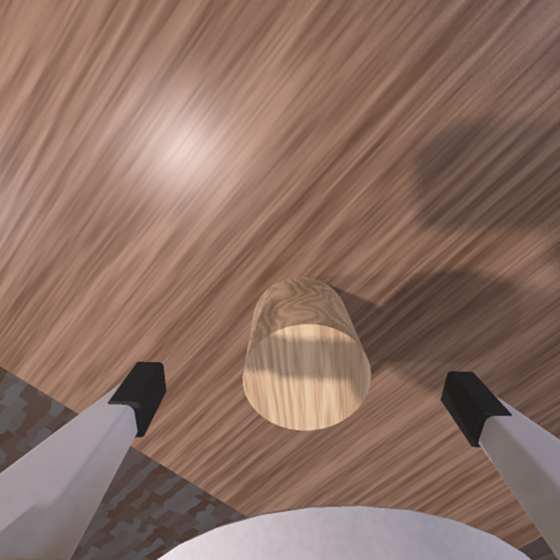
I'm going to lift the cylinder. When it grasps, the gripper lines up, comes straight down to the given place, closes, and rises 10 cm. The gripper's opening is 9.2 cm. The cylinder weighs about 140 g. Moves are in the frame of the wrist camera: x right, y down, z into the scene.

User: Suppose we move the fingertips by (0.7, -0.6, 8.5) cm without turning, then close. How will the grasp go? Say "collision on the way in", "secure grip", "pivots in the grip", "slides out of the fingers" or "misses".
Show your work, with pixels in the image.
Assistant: Open fingertips: (228, 323) and (380, 328)
Their height above the table: 3.6 cm
Way in: clear.
The fingers overlap it by 3.1 cm from their tips.
Width at the pads: 6.3 cm
Once gripped, the pads press on it about 20° from head-on.
Weight: about 140 g
Center of mass: (302, 346), 1.5 cm horizontally from the middle of where it's gripped
The pads can hold that.
Answer: secure grip

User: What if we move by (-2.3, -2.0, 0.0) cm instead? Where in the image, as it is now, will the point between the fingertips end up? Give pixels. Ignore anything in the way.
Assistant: (234, 320)

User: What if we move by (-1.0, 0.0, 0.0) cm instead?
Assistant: (273, 381)

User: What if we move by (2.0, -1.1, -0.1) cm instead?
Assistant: (364, 347)

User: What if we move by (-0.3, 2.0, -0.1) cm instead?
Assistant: (294, 442)
